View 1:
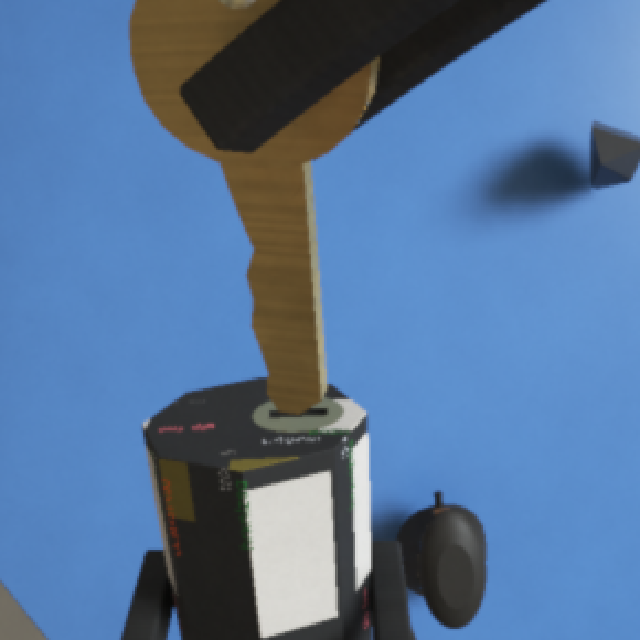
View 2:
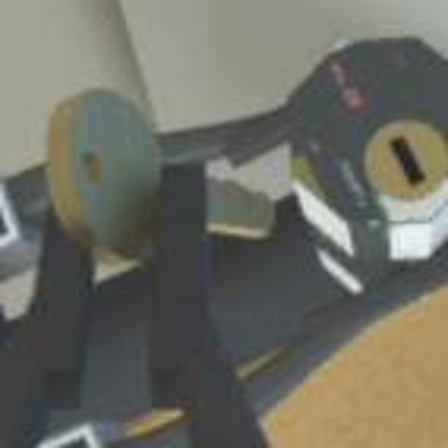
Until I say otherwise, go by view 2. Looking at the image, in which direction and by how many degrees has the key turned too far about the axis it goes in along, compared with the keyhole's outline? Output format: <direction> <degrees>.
clockwise 17
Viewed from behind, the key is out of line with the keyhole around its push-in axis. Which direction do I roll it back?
Counterclockwise
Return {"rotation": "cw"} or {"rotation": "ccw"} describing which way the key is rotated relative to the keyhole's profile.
{"rotation": "cw"}
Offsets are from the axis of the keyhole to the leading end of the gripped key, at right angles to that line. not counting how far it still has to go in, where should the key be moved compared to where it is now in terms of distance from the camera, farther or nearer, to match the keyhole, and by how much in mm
farther, 6.6 mm
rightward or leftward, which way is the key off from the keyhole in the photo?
leftward
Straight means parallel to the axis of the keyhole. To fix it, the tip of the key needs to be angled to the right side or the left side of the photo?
It needs to be angled to the left side.
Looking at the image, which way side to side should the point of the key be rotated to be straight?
Left
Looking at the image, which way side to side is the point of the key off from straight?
Right
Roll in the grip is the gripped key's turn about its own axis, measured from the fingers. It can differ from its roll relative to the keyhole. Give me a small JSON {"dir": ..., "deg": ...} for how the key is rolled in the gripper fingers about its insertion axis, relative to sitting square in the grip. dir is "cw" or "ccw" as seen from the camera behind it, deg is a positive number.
{"dir": "ccw", "deg": 8}
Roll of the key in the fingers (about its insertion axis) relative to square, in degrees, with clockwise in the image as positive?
-8°
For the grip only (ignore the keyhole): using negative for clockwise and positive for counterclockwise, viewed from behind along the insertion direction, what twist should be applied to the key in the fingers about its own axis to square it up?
-8°
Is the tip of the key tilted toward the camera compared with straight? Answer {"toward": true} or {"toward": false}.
{"toward": false}
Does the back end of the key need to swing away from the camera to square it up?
Yes
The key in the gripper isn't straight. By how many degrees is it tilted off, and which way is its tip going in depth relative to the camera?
5°, tip away from the camera
